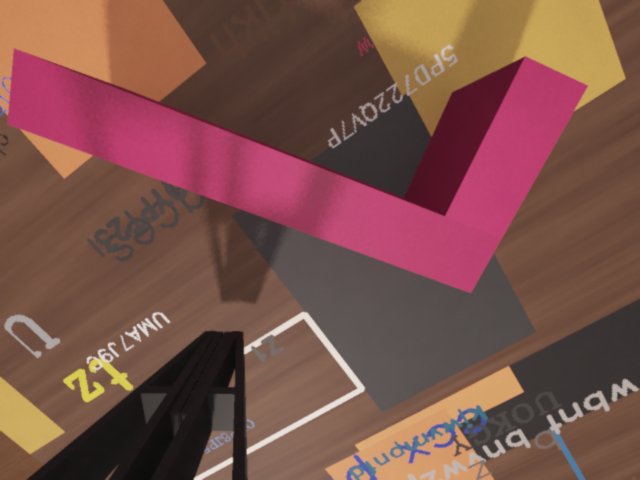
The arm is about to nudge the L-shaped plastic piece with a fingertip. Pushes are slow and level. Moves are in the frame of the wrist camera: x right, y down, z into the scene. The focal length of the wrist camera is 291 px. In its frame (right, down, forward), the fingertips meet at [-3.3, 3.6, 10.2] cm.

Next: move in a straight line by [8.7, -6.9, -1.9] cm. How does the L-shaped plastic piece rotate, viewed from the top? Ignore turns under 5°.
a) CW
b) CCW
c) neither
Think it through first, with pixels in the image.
The push goes from [225, 342] to [507, 125].
In the image, it goes mostly right.
The center of mass is at [324, 173].
The push's line passes below the center of mass.
Pushing right, below the center of mass, turns it counterclockwise.
Answer: b

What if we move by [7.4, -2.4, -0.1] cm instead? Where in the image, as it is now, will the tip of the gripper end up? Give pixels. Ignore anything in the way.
[437, 274]
